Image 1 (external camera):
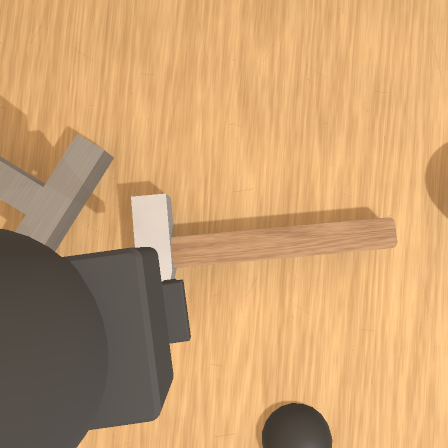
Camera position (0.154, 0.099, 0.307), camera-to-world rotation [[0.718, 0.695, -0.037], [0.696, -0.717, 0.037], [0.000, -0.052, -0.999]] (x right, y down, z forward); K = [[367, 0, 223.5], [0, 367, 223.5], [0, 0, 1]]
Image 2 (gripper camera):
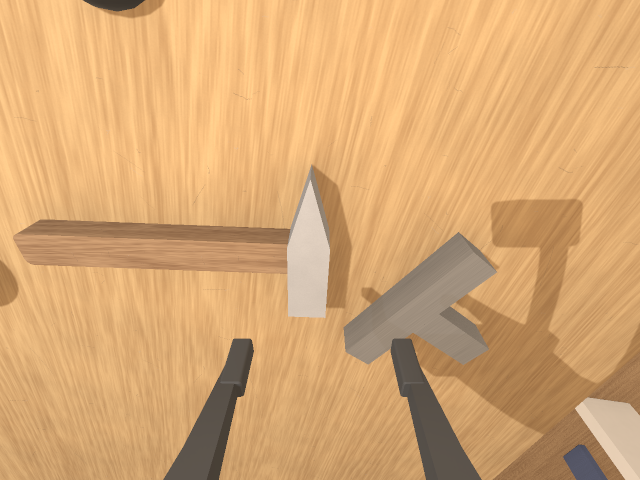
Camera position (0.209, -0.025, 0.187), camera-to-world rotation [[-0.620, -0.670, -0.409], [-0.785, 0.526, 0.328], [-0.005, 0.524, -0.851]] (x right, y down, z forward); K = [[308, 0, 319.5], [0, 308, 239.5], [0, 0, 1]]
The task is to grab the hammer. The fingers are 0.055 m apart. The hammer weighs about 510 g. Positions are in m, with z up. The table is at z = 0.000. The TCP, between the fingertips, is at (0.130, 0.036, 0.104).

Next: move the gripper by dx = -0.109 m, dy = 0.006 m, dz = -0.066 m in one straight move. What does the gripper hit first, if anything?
Nothing

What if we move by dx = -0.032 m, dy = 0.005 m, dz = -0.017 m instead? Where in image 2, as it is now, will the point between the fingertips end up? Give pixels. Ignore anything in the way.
(353, 354)

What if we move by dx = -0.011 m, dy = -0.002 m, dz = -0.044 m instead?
(337, 287)
